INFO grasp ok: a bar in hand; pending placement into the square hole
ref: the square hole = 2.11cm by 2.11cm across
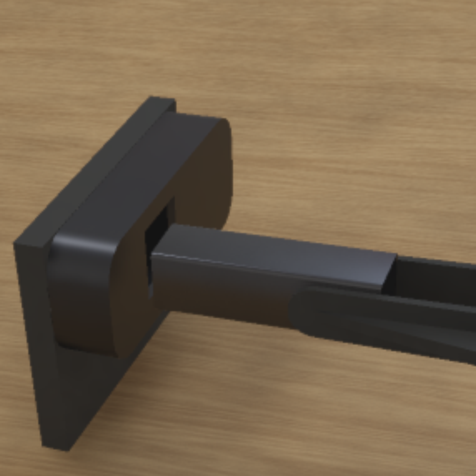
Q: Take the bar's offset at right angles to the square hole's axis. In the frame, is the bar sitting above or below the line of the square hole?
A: Below
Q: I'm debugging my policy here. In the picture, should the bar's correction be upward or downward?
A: Upward
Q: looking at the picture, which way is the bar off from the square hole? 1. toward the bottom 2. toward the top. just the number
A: 1
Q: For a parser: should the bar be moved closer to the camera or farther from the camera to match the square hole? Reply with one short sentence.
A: It should be moved farther from the camera.
